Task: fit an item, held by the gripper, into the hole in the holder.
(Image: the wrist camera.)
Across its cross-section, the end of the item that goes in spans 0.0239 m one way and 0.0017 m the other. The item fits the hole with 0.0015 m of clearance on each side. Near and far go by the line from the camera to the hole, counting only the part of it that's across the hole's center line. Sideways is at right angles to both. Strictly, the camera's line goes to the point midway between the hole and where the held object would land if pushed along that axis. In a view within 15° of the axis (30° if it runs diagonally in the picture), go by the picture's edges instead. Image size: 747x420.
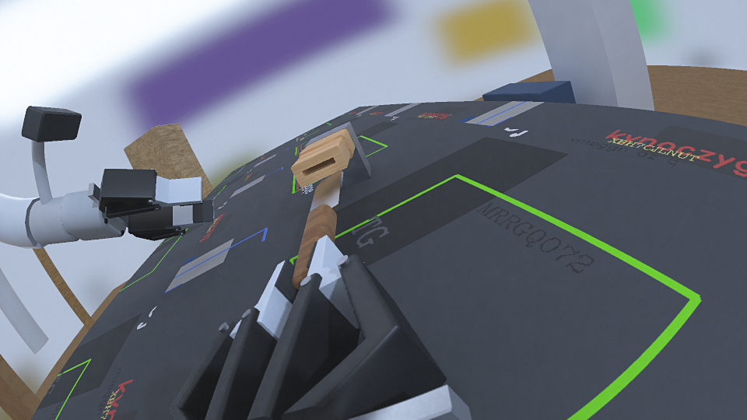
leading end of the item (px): [330, 176]
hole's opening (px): [318, 167]
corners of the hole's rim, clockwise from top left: [301, 171], [333, 157], [335, 162], [304, 176]
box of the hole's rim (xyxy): [301, 157, 335, 176]
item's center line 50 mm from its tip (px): [324, 207]
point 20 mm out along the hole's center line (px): [314, 175]
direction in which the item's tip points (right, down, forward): [-0.05, -0.47, 0.88]
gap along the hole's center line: 1.6 mm
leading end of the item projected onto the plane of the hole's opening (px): [330, 175]

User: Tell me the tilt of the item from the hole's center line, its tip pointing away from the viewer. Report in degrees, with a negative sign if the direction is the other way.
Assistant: -3

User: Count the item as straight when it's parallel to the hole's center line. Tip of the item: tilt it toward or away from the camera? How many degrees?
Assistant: Away, 3°

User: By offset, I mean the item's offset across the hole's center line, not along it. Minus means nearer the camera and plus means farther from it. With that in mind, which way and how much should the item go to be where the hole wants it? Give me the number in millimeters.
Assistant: -1.7 mm

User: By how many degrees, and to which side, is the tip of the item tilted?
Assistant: 5° to the left

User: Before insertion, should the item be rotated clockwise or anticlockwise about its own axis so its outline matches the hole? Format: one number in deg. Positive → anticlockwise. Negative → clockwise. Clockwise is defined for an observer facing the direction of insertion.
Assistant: -10

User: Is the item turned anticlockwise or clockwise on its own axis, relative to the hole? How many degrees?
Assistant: anticlockwise, 10°
